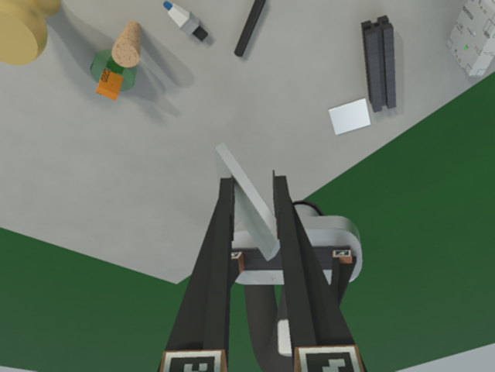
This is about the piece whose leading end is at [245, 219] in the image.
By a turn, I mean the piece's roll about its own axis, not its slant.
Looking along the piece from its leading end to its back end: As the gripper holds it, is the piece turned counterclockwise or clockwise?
clockwise

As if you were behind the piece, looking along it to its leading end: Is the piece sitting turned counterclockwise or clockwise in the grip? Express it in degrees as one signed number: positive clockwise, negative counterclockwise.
-31

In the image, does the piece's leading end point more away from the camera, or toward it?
away

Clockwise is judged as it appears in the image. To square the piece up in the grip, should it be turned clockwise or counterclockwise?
clockwise

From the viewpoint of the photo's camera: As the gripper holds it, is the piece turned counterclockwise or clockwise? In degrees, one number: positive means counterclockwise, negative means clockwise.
31
